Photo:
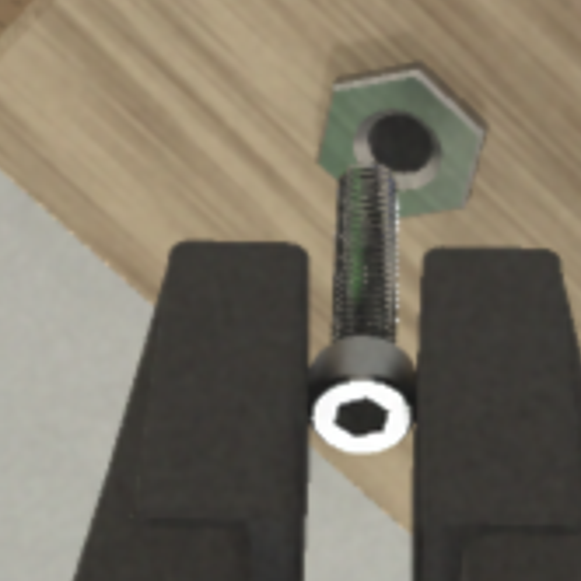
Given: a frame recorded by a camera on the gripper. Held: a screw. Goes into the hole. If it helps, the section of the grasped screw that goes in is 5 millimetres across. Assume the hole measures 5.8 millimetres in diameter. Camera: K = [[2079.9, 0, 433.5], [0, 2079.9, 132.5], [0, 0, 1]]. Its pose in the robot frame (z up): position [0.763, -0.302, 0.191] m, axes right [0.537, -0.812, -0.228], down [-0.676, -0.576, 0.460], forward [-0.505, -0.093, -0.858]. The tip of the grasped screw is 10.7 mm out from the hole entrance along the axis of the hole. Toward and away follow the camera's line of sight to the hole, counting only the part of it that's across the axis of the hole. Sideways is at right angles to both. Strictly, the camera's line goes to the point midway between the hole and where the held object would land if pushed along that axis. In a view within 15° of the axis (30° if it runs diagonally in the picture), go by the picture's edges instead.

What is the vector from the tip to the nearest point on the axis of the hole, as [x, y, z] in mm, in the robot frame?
[-2.2, -1.2, 0.0]

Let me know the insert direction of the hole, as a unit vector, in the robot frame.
[0.00, 0.00, -1.00]

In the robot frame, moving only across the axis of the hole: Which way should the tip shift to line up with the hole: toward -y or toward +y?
-y

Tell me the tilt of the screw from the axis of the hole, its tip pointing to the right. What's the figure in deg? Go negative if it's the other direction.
-16

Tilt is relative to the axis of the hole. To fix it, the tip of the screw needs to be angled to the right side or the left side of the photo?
It needs to be angled to the right side.

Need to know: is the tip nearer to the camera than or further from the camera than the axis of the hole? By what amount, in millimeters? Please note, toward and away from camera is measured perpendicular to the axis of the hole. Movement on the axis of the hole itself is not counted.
2.4 mm nearer

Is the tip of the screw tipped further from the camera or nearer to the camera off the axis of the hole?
nearer

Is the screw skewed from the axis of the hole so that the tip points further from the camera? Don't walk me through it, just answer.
no
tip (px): [367, 184]
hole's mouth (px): [397, 149]
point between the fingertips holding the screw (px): [362, 371]
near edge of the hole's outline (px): [411, 124]
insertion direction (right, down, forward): [0.23, -0.46, 0.86]
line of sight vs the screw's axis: 38°
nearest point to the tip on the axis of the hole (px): [365, 211]
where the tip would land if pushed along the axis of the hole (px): [399, 124]
